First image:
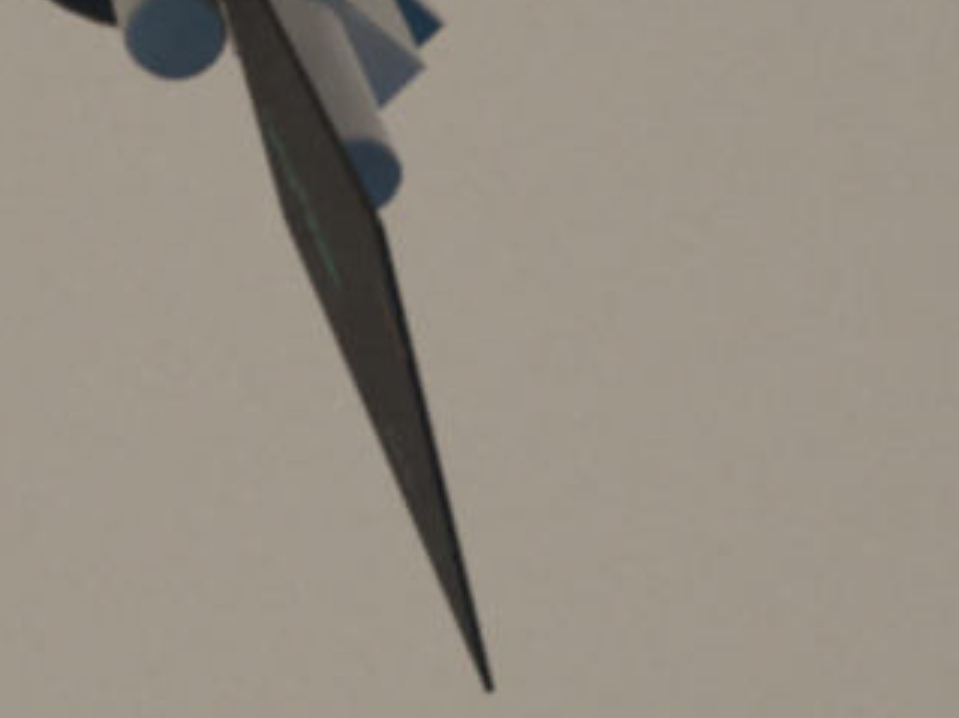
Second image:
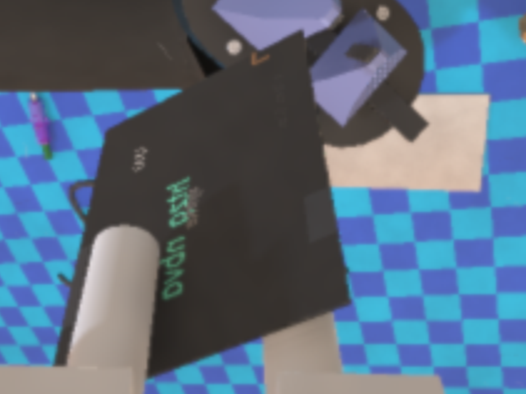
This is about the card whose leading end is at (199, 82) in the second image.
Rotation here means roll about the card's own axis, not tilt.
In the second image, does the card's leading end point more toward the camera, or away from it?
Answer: away
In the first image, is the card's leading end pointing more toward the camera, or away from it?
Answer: toward
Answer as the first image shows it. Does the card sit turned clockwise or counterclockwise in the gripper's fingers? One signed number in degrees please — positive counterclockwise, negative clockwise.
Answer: -32
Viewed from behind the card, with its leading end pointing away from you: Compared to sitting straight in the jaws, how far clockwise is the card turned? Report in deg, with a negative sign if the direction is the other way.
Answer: -32
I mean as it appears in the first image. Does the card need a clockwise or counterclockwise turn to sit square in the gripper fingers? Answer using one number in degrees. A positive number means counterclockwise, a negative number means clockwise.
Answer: 32
